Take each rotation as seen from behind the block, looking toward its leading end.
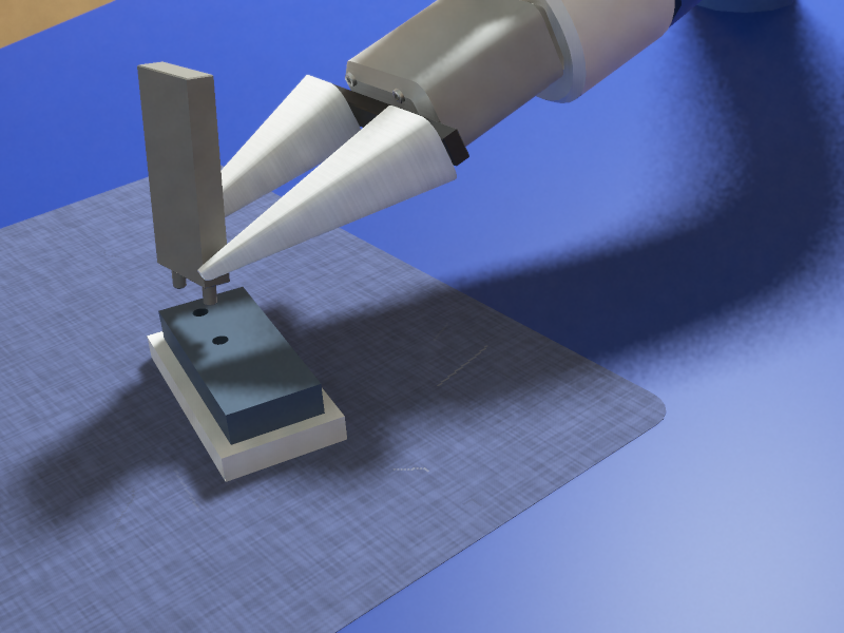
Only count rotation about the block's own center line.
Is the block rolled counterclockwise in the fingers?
yes
